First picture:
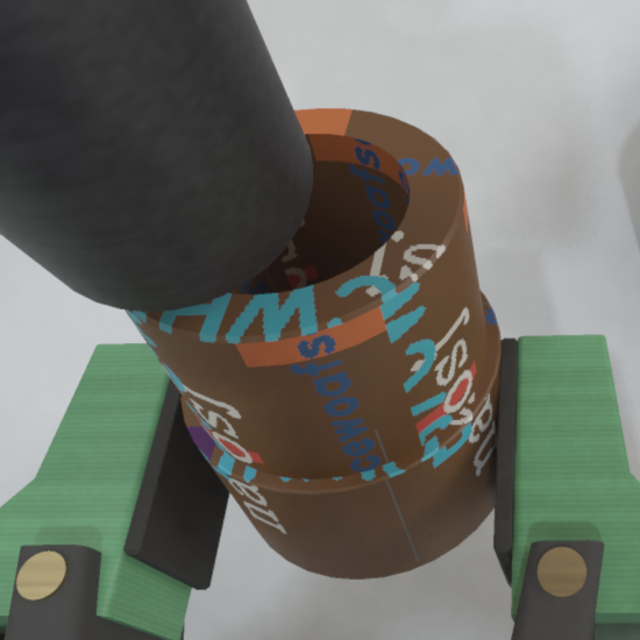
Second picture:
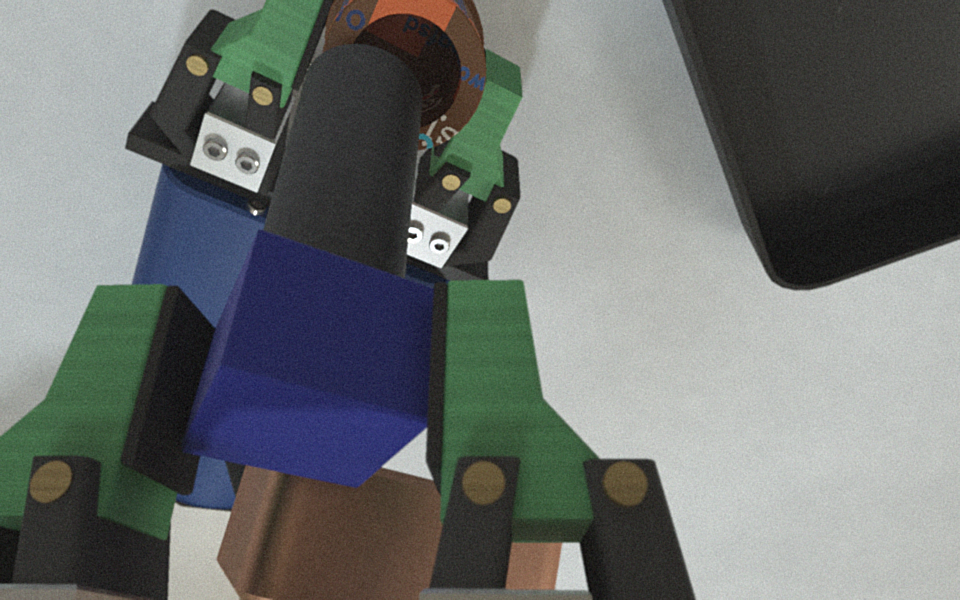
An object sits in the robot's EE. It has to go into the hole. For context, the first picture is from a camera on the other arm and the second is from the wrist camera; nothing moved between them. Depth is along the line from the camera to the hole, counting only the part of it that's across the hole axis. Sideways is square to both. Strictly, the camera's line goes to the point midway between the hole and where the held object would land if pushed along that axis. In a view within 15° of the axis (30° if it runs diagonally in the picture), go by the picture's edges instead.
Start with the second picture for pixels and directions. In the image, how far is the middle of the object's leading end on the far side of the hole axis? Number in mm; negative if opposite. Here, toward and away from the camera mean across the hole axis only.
+3.4
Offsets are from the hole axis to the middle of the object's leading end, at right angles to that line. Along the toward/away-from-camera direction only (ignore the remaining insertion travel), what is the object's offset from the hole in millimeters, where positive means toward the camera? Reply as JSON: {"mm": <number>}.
{"mm": -3.4}
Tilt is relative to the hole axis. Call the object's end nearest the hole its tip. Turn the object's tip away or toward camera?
away
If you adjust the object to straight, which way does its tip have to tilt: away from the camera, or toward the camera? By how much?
Away from the camera, 20 degrees
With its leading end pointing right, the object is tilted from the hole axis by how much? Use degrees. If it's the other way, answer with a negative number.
+2
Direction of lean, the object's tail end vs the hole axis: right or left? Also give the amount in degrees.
left, 2°
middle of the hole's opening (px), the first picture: [286, 205]
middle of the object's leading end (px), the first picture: [172, 183]
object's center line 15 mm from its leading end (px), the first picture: [70, 51]
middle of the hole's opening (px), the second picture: [404, 74]
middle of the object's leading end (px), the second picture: [363, 96]
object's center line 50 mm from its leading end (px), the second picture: [323, 312]
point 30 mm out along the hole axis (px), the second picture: [403, 127]
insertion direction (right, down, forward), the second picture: [-0.08, -0.56, 0.82]
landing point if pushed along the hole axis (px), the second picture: [365, 85]
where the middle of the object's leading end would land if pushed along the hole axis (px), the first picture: [205, 248]
